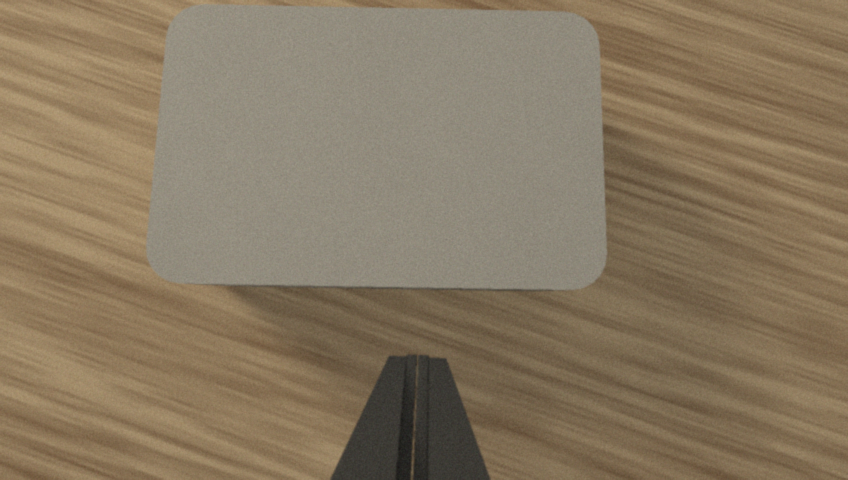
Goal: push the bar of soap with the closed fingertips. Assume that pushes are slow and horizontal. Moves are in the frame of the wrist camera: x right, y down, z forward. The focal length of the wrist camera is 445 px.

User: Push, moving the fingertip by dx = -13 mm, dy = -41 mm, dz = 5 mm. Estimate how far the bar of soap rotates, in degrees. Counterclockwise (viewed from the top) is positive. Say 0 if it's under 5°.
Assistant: -8
